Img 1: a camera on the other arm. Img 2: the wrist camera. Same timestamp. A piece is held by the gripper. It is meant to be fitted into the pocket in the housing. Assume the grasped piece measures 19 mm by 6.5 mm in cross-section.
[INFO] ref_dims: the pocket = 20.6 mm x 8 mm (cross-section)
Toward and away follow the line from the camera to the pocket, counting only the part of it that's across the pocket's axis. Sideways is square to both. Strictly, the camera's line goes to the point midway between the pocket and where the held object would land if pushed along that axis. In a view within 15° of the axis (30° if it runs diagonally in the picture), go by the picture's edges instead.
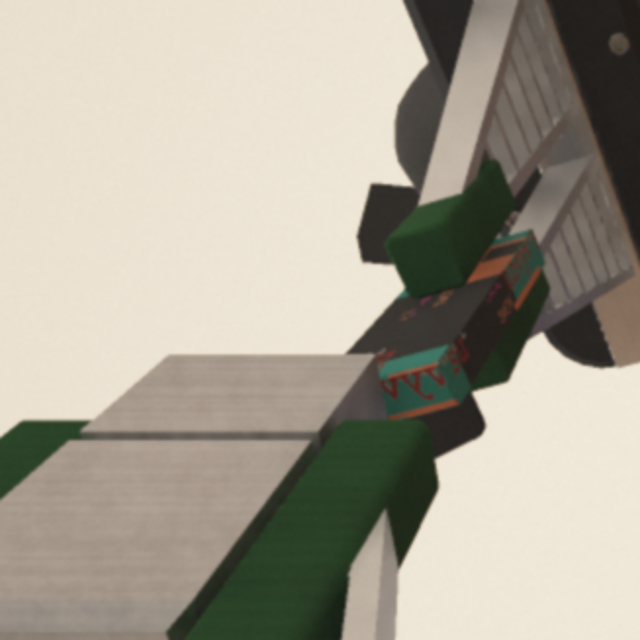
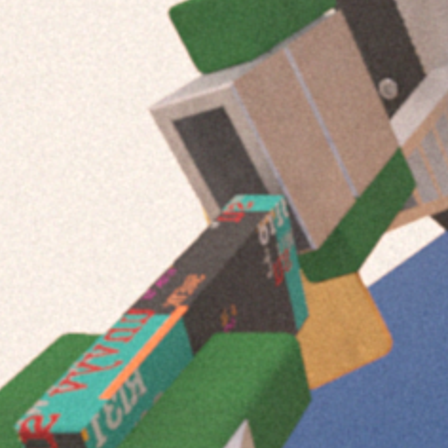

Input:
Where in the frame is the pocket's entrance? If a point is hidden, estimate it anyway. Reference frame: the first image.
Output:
x=284, y=399

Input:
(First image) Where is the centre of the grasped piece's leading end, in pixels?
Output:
x=382, y=401

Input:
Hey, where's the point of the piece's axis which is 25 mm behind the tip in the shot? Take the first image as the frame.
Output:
x=437, y=328

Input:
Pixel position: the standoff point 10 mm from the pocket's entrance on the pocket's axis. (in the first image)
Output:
x=313, y=365

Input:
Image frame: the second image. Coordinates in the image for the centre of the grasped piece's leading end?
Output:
x=275, y=256

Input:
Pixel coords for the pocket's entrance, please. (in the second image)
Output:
x=233, y=181

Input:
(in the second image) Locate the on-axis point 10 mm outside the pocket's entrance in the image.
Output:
x=204, y=208

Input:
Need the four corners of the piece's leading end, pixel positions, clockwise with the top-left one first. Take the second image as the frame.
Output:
x=237, y=194, x=284, y=194, x=310, y=314, x=266, y=314

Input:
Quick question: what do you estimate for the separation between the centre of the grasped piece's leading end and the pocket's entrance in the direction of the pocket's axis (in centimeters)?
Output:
0.29

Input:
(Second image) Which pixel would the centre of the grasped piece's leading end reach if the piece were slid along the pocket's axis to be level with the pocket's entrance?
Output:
x=282, y=248

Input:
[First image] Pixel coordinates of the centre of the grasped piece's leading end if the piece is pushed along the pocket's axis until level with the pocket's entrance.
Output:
x=375, y=412

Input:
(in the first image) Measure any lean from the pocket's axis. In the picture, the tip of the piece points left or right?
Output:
left

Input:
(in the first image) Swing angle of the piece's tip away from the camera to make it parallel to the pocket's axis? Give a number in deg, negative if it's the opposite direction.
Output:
0

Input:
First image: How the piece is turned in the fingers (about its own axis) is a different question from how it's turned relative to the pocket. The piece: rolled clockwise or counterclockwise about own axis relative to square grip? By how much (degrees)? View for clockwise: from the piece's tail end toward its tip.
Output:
0°

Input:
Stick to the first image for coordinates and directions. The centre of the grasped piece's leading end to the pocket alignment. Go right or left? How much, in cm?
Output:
0.96 cm left

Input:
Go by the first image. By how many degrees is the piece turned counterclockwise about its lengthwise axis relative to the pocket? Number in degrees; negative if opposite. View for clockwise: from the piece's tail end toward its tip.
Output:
-16

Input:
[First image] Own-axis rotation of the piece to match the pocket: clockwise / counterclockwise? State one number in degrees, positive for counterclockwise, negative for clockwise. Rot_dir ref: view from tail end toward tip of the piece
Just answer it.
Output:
16

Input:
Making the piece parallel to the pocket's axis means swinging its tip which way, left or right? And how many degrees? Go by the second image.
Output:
2° right

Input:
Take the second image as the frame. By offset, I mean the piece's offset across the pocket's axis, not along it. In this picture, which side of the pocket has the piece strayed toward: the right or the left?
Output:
It has strayed toward the right.

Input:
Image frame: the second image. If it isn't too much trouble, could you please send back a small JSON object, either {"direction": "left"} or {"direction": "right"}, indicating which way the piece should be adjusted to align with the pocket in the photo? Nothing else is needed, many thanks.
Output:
{"direction": "left"}
